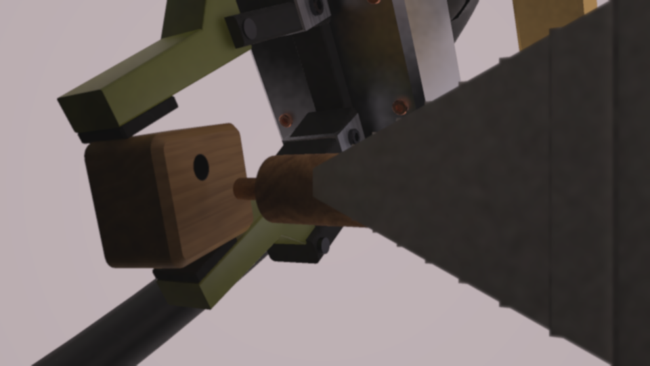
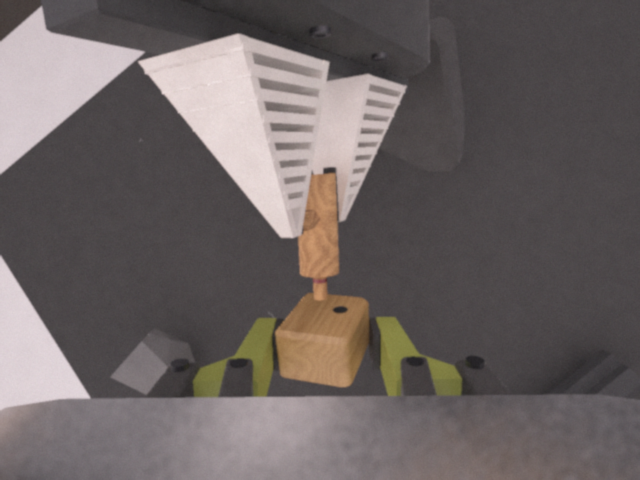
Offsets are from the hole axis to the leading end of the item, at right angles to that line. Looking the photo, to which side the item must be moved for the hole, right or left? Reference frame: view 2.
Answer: Right
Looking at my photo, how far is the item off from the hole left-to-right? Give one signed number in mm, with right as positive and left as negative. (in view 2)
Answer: -6.0 mm
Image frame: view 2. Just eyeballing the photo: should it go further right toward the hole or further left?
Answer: It should go further right.
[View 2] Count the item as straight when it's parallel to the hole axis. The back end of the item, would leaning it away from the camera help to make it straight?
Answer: No
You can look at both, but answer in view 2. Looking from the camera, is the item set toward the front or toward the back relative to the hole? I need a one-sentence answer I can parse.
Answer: It is set toward the front.
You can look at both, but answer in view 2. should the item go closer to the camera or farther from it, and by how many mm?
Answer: farther from the camera, 1.6 mm
